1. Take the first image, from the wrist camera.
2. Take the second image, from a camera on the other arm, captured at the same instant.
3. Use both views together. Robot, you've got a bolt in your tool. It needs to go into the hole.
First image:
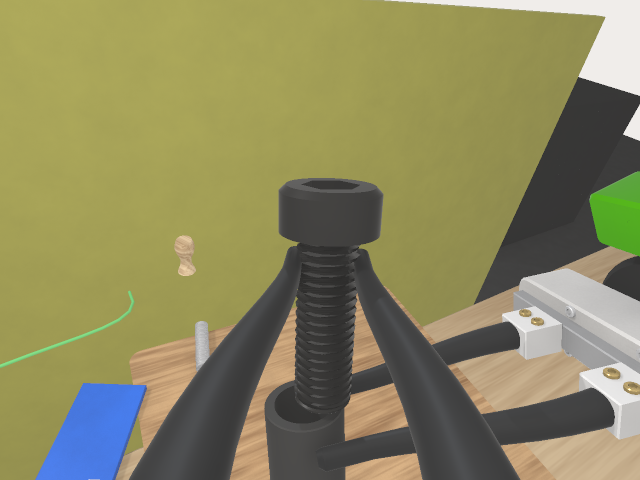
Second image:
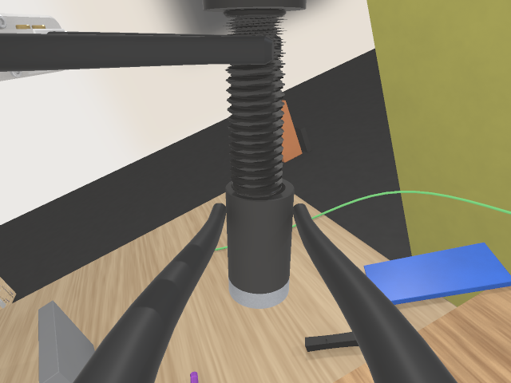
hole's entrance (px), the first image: (304, 402)
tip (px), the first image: (322, 395)
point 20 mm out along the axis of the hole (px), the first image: (301, 351)
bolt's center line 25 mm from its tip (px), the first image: (325, 331)
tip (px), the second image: (256, 186)
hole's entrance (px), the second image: (259, 186)
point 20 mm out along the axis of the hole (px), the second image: (260, 138)
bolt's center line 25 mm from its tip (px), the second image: (256, 122)
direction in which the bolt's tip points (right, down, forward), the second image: [0.01, 0.90, 0.45]
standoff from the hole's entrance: 3 mm
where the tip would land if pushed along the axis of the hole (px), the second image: (256, 192)
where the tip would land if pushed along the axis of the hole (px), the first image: (322, 402)
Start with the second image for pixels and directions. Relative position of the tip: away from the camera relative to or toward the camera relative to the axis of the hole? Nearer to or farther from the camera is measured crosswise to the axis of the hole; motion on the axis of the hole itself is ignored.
toward
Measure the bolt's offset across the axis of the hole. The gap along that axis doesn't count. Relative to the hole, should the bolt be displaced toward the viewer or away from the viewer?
Away from the viewer
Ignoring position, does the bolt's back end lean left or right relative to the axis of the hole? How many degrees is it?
1° left
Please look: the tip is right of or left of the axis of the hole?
left
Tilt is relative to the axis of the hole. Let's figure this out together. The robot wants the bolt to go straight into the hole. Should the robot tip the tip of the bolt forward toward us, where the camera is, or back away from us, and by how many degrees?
Forward toward us, 4 degrees.
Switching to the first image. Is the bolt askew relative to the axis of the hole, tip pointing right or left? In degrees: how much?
4° left
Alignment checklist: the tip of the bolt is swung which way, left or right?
left
